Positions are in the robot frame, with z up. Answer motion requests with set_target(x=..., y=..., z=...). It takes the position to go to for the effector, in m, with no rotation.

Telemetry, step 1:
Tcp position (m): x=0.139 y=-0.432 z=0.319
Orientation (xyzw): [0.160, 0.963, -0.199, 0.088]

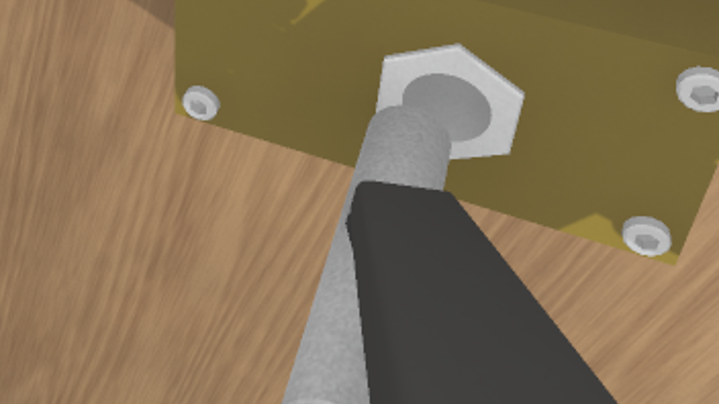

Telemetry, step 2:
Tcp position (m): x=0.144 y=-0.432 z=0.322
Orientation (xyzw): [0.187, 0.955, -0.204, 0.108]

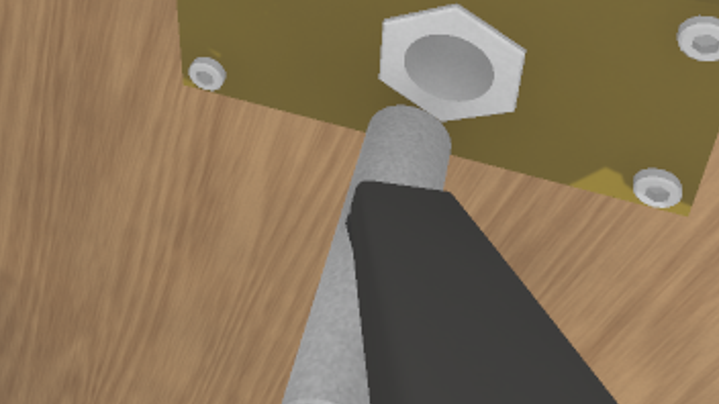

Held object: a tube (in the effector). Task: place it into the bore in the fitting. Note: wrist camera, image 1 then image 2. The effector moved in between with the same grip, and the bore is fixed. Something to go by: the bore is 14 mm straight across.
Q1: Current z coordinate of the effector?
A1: 0.322 m

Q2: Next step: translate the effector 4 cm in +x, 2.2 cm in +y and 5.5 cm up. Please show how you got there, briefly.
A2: Now at x=0.144 y=-0.432 z=0.322
Move by x=0.040 y=0.022 z=0.055
x: 0.144 + 0.040 = 0.184
y: -0.432 + 0.022 = -0.410
z: 0.322 + 0.055 = 0.377
Final answer: set_target(x=0.184, y=-0.410, z=0.377)
